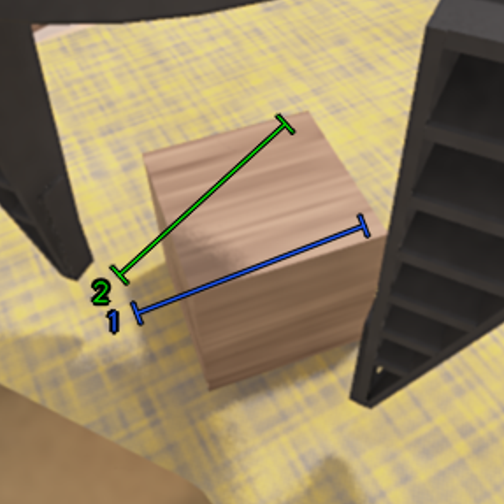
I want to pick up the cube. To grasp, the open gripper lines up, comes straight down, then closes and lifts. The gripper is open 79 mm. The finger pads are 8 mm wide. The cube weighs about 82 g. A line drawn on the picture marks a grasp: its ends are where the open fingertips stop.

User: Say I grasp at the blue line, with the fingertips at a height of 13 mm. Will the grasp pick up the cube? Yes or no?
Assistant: Yes
